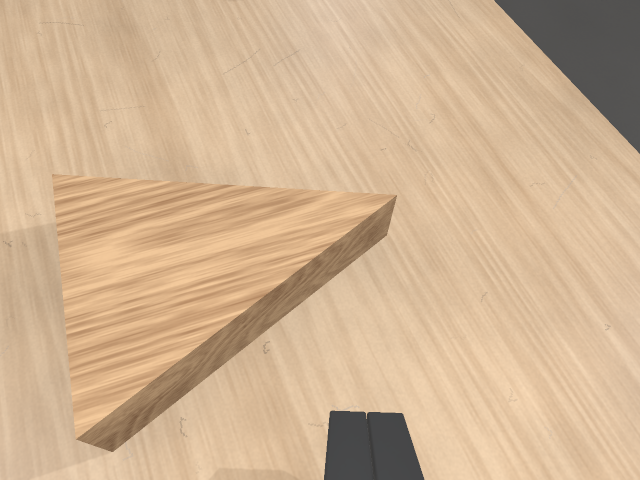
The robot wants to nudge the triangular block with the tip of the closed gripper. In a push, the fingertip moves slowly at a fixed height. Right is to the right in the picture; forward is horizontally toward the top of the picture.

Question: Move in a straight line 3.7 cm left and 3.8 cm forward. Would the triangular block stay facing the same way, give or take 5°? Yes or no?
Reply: Yes

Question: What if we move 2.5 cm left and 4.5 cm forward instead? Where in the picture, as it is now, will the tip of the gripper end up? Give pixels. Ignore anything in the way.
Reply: (256, 261)

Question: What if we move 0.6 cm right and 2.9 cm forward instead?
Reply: (384, 324)

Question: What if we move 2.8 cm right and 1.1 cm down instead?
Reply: (482, 462)
